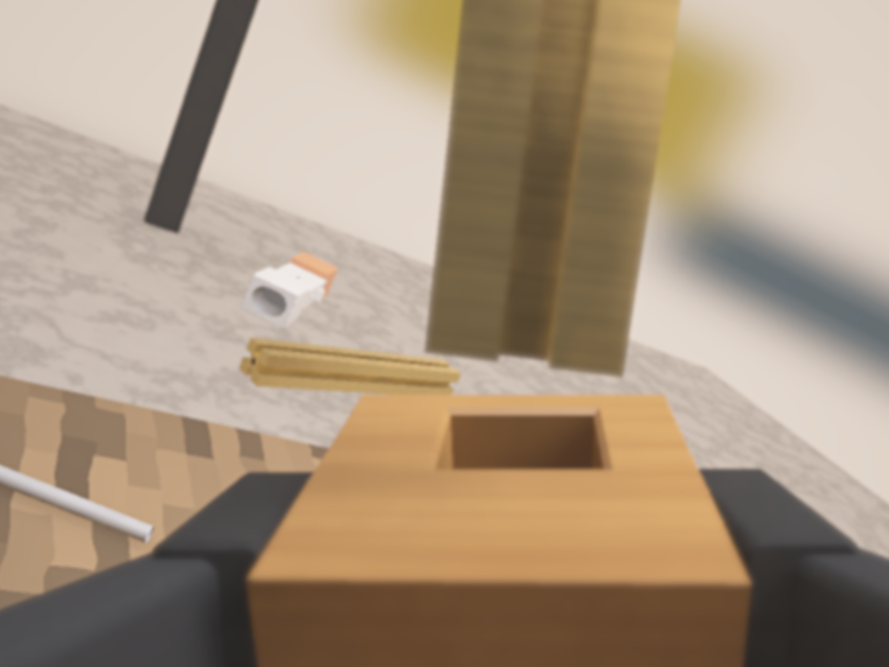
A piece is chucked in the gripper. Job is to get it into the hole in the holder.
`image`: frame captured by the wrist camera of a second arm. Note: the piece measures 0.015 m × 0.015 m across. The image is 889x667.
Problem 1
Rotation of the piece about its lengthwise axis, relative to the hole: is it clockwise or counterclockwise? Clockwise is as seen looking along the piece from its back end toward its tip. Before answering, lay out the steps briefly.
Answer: Across its tip, its midline runs from (432, 341) to (609, 363)
Matched to the hole, that would run from (432, 341) to (610, 364)
So it's rolled about 2° counterclockwise
Final answer: Counterclockwise
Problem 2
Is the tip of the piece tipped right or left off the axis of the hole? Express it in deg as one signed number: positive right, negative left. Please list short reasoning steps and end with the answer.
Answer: Tip at (521, 352)
20 mm back along its center line: (553, 104)
If it were straight, that would be at (519, 98)
The difference has a component of 35.0 px right
At about 12.9 px/mm, that's 35.0 / 12.9 = 2.7 mm
Its back end leans asin(2.7 / 20) = 8° that way, so its tip points left
Final answer: -8
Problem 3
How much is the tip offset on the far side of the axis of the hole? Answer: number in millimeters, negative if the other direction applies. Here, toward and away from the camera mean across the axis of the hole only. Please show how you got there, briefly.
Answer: Tip at (521, 352), hole at (520, 435)
Gap along the axis ≈ 12.6 mm
Pushed straight in, it lands at (522, 489)
Its miss has a component of 53.4 px toward the camera
Scale that way ≈ 4.09 px/mm
Offset = 53.4 / 4.09 = 13.1 mm
Final answer: -13.1
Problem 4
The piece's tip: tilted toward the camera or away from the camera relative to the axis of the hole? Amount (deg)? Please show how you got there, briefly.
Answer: If it were straight, the piece would be seen about 74° from end-on
It's seen about 83° from end-on
Its back end leans 83 - 74 = 9° away from the camera, so its tip points toward the camera
Final answer: 9° toward
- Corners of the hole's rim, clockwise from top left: (450, 409), (593, 409), (605, 467), (433, 467)
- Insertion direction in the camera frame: [0.02, 0.94, 0.33]
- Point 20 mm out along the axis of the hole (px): (518, 241)
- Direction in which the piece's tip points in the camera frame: [-0.12, 0.98, 0.18]
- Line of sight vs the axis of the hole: 69°
